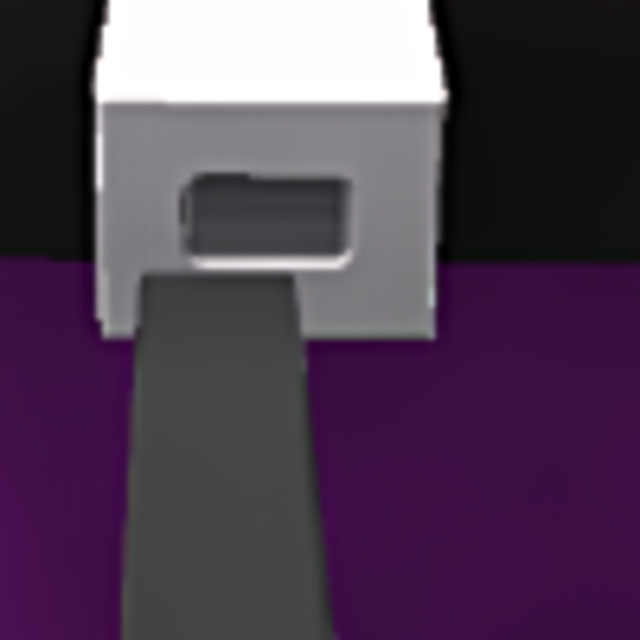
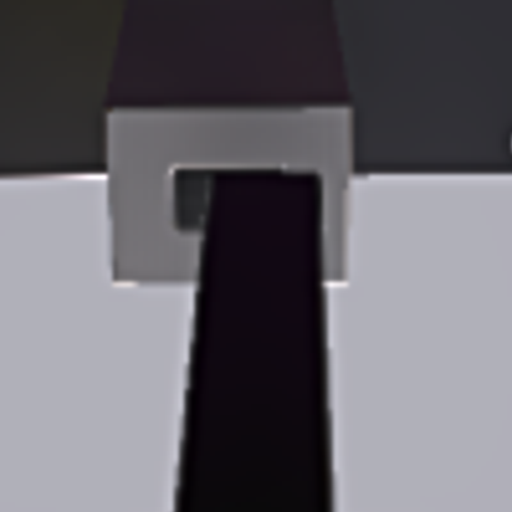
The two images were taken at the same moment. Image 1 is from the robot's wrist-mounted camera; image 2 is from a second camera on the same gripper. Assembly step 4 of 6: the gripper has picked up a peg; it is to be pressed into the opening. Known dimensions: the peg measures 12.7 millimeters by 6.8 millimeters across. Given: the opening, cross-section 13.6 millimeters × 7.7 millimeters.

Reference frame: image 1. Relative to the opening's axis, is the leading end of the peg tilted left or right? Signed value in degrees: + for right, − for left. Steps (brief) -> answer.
Leading end at [217, 309]
30 mm back along its center line: [222, 501]
If it were straight, that would be at [211, 516]
The difference has a component of 11.6 px right
At about 14.7 px/mm, that's 11.6 / 14.7 = 0.8 mm
Its back end leans asin(0.8 / 30) = 2° that way, so its leading end points left
So: -2
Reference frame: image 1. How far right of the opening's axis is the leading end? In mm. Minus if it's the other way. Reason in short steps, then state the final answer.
Leading end at [217, 309], opening at [268, 221]
Gap along the axis ≈ 9.2 mm
Pushed straight in, it lands at [219, 258]
Its miss has a component of 48.7 px left
Scale that way ≈ 11.92 px/mm
Offset = 48.7 / 11.92 = 4.1 mm
So: -4.1
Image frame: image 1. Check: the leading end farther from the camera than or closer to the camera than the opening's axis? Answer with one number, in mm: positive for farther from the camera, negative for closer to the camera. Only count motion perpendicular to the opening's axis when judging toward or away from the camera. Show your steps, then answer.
Image 1: leading end at [217, 309], opening at [268, 221]
Image 2: leading end at [264, 199], opening at [228, 198]
Let g be the gap along the axis, d the offset away from image 1's camera, and s the offset to the right in image 1
s ≈ -4.1 mm
In image 1 it looks 7.0 mm out along the axis: 0.43 g + 0.9 d + 0.02 s = 7.0
In image 2 it looks 0.1 mm out along the axis: 0.37 g - 0.93 d + 0.02 s = 0.1
Solving: g = 9.2 mm, d = 3.5 mm
So: +3.5
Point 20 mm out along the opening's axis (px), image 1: [269, 336]
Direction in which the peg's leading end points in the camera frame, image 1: [-0.04, -0.40, 0.91]
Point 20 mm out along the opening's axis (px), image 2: [228, 266]
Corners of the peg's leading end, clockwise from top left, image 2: [206, 171], [322, 170], [321, 226], [208, 227]
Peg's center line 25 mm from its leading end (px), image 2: [261, 301]
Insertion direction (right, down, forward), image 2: [0.01, -0.44, 0.90]
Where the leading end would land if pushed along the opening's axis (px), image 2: [263, 170]
